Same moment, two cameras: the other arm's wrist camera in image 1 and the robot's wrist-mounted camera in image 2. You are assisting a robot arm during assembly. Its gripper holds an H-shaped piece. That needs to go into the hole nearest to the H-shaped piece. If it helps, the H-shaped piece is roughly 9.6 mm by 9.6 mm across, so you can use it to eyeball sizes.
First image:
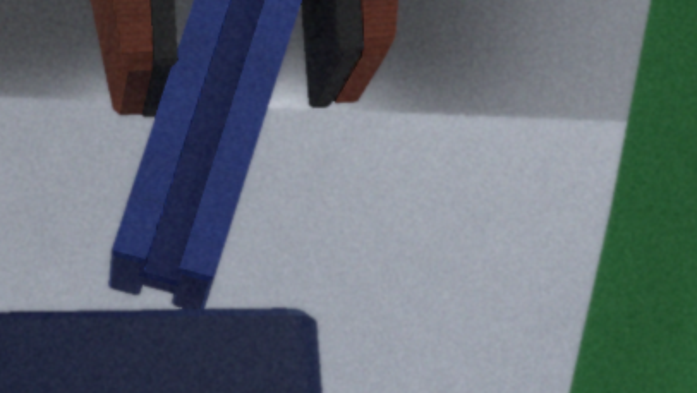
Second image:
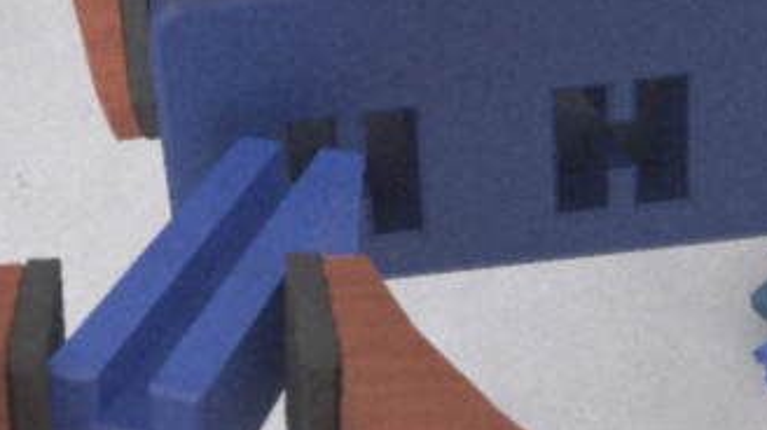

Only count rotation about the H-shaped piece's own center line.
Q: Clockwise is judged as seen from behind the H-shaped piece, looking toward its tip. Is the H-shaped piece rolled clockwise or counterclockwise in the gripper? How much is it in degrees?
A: 2.5° clockwise

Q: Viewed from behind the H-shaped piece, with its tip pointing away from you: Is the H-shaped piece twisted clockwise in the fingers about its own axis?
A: Yes
